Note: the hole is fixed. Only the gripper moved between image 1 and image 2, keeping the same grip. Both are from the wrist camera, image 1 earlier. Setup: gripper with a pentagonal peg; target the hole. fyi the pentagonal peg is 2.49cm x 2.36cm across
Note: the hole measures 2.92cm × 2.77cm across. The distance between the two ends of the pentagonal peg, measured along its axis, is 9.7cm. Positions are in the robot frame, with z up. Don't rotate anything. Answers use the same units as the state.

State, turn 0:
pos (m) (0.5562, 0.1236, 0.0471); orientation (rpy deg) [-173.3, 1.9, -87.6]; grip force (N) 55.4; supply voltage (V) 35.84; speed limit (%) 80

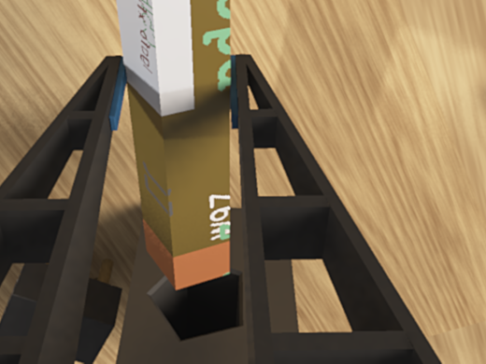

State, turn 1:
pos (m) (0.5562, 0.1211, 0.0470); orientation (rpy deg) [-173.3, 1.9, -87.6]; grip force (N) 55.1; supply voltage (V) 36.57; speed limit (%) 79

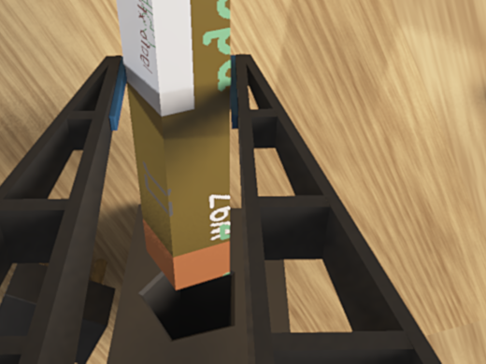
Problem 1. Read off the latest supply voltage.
36.57 V

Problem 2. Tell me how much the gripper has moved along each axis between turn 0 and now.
(0.0000, -0.0025, -0.0001)

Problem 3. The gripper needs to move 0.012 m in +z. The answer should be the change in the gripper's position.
(0.0000, 0.0000, 0.0120)
